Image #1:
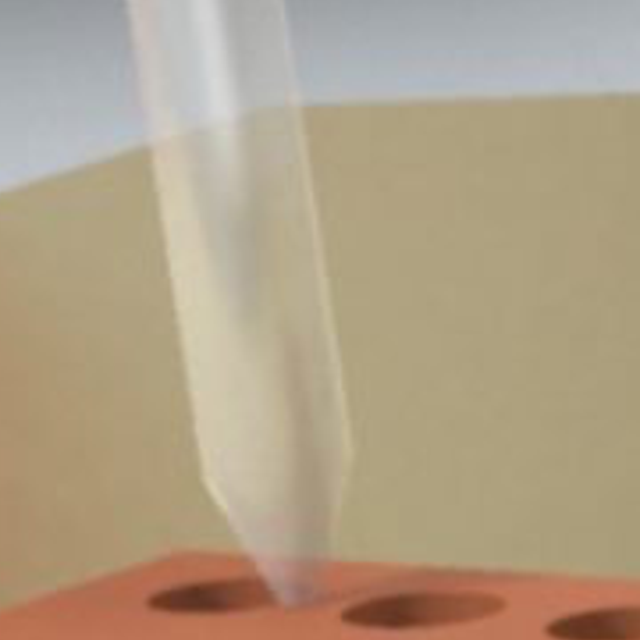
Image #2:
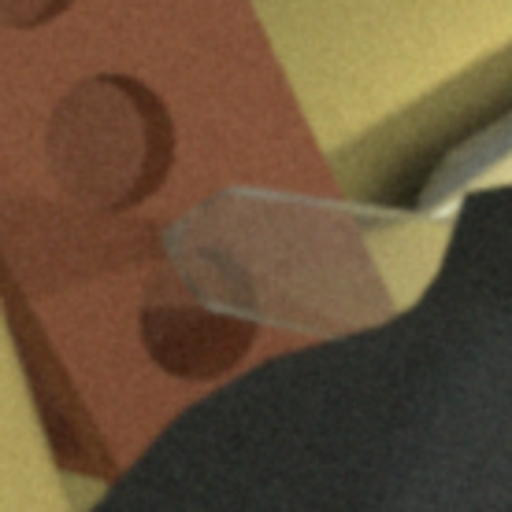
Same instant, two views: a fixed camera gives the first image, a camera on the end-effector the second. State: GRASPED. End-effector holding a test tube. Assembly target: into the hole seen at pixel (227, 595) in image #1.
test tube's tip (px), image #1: (299, 600)
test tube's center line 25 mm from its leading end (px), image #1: (257, 330)
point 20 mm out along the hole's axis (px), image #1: (208, 382)
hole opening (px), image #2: (201, 314)
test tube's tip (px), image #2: (175, 237)
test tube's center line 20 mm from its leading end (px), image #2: (280, 258)
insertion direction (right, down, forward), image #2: [-0.71, 0.04, 0.70]
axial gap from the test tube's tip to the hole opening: 0.3 mm
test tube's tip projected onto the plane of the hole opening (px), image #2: (173, 237)
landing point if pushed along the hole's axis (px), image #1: (300, 604)
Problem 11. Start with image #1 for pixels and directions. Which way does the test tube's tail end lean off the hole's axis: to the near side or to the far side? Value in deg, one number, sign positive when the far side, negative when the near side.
4
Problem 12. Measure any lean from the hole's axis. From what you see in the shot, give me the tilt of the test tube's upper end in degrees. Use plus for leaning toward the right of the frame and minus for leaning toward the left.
-4°
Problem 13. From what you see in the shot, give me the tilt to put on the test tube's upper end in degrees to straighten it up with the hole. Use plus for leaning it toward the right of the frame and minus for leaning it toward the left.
4°
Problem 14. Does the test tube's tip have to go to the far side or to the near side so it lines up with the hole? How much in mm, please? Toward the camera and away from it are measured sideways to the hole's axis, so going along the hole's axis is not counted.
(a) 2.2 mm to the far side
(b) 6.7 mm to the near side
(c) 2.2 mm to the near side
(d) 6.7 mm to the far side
d
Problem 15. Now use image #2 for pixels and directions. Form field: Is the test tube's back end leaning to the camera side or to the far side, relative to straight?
The back end leans 3° to the far side.
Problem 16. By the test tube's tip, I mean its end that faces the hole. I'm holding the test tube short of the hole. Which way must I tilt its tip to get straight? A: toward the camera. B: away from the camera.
B
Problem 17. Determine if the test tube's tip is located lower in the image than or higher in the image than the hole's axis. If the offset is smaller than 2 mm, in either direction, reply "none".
higher
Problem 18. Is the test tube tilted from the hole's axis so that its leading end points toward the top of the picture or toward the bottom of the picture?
up
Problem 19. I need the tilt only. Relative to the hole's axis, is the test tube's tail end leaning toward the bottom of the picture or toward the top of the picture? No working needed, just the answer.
down
